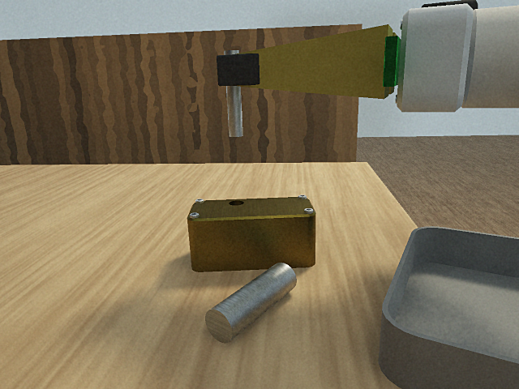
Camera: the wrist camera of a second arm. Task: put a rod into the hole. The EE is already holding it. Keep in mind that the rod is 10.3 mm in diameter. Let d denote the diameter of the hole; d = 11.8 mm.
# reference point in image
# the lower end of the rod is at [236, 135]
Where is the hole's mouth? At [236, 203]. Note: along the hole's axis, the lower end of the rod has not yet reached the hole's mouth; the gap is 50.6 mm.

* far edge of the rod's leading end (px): [236, 135]
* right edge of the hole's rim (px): [244, 202]
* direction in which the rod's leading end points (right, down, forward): [0.04, 0.96, 0.29]
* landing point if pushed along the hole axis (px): [239, 201]
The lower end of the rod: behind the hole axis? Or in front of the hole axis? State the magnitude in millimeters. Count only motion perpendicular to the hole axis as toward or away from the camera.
Unclear from this view: probably between 1 mm in front and 10 mm behind. A closer look or another angle would help.
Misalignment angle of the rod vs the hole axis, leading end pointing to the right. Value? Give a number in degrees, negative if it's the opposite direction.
0.4
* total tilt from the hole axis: 0.4°
